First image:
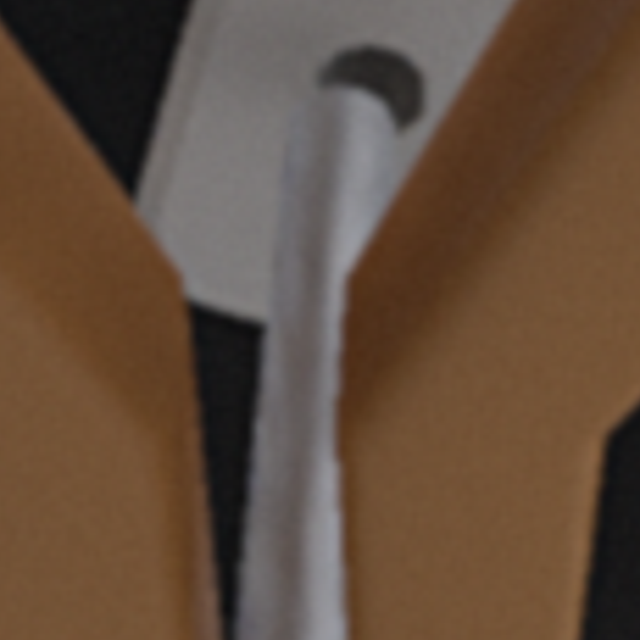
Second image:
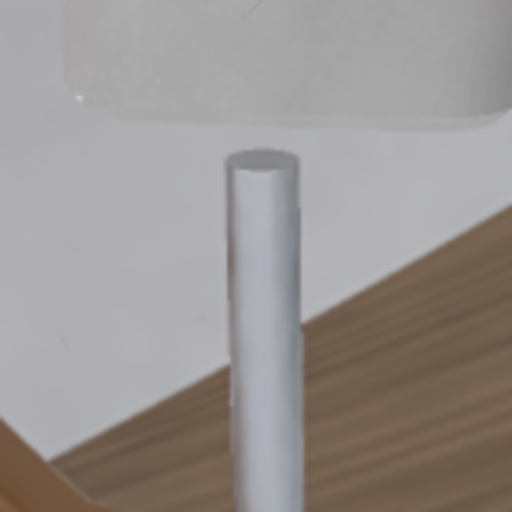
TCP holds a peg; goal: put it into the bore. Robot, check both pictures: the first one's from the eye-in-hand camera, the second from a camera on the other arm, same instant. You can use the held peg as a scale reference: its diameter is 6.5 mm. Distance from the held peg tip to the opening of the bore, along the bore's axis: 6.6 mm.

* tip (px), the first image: [340, 131]
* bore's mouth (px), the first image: [370, 94]
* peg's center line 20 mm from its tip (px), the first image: [324, 343]
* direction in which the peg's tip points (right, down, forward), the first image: [0.02, -0.74, 0.67]
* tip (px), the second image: [262, 159]
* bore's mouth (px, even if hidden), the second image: [273, 94]
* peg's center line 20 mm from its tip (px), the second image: [266, 368]
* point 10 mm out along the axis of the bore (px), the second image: [273, 203]
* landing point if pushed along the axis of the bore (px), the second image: [262, 88]
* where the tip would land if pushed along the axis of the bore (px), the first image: [352, 73]
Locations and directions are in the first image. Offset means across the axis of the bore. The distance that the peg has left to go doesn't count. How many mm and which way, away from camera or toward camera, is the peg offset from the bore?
1.3 mm toward the camera.
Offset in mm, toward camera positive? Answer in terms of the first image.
1.3 mm
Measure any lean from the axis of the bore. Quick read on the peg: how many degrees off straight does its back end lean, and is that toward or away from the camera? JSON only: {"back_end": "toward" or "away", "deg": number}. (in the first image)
{"back_end": "away", "deg": 2}
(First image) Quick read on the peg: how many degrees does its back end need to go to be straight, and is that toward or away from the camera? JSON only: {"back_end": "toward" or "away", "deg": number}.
{"back_end": "toward", "deg": 2}
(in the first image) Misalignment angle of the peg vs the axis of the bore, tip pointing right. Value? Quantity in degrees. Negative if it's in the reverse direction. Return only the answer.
-4
